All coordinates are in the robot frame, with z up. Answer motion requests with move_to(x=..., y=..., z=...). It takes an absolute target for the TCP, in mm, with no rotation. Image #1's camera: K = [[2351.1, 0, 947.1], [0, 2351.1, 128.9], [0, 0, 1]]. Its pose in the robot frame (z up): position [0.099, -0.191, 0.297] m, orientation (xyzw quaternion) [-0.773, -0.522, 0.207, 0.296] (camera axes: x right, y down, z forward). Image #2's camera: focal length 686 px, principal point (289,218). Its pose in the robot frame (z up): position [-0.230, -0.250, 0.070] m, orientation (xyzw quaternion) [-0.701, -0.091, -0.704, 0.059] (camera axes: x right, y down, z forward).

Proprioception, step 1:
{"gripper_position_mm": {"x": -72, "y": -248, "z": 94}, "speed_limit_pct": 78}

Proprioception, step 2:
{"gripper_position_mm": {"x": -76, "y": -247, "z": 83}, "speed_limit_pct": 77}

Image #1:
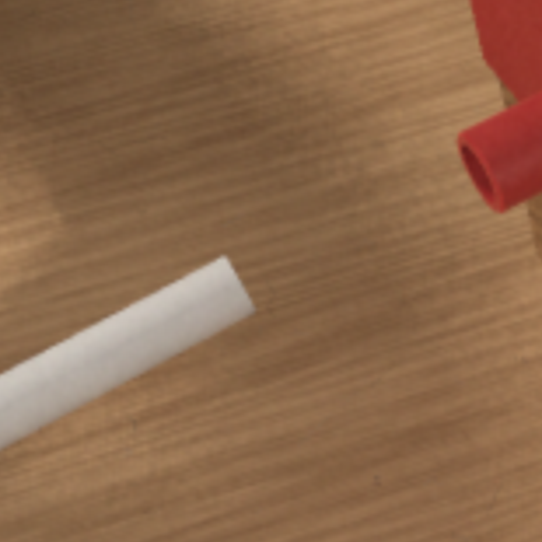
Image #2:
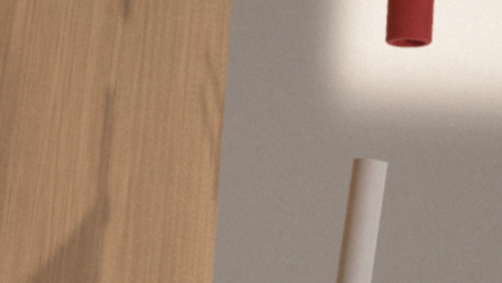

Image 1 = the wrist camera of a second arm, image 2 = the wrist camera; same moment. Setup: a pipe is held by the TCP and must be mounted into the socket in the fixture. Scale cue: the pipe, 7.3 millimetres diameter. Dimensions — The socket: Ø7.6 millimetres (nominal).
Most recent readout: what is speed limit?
77%
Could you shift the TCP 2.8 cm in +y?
move_to(x=-76, y=-219, z=83)
